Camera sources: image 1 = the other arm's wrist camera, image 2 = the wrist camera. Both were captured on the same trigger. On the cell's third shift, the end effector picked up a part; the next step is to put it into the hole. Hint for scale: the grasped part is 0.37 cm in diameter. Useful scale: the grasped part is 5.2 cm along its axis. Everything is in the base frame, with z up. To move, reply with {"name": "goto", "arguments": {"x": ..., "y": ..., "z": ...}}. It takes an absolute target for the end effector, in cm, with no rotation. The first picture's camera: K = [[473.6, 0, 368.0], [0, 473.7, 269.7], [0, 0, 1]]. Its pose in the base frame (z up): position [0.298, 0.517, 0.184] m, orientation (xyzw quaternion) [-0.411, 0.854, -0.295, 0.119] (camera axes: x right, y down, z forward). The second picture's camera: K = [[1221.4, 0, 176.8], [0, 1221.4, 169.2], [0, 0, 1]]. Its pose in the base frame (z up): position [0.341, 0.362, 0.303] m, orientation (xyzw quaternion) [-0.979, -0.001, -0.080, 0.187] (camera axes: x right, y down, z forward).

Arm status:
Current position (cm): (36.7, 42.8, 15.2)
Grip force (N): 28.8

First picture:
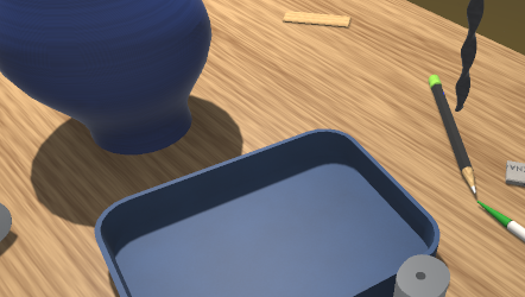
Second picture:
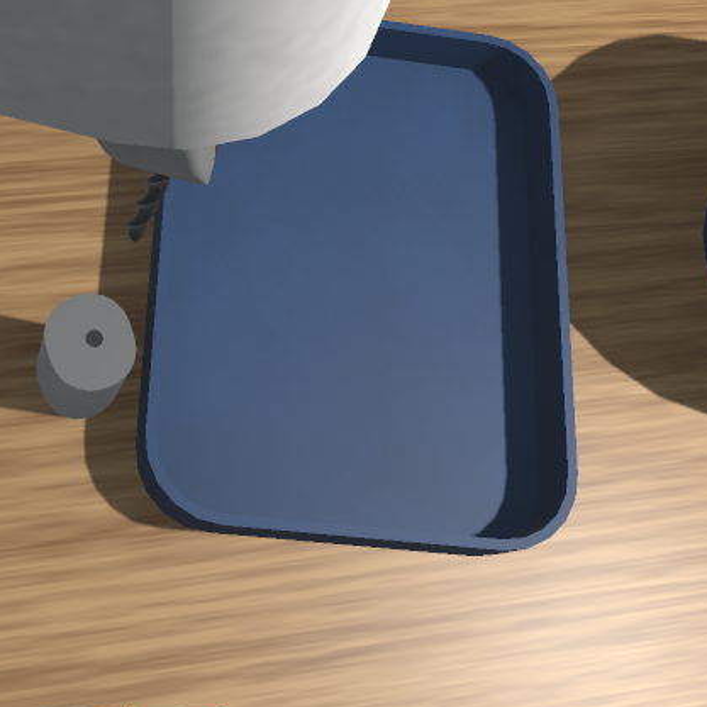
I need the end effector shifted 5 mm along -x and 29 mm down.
{"name": "goto", "arguments": {"x": 36.2, "y": 42.8, "z": 12.3}}
